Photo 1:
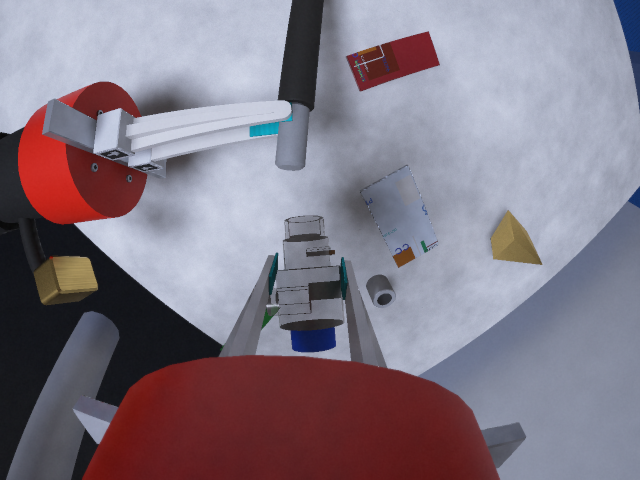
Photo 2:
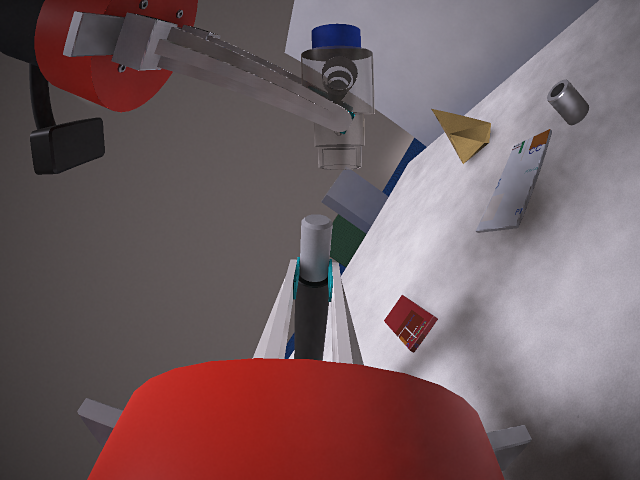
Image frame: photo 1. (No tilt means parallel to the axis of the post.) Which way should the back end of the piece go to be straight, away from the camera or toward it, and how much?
Away from the camera, 6.5 degrees.
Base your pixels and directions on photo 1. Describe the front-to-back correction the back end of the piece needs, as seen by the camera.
Leaning away from the camera
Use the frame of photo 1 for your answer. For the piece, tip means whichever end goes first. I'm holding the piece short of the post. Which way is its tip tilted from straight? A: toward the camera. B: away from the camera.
B
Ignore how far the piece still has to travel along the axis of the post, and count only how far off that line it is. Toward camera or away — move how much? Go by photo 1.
7.8 mm toward the camera.
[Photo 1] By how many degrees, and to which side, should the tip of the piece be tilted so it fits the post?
8.0° to the right
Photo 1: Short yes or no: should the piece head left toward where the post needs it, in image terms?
Yes
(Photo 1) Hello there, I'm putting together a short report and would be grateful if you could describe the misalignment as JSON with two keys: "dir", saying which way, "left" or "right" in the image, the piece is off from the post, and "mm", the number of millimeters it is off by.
{"dir": "right", "mm": 8.7}
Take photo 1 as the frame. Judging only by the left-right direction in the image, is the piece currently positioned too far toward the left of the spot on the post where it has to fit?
No
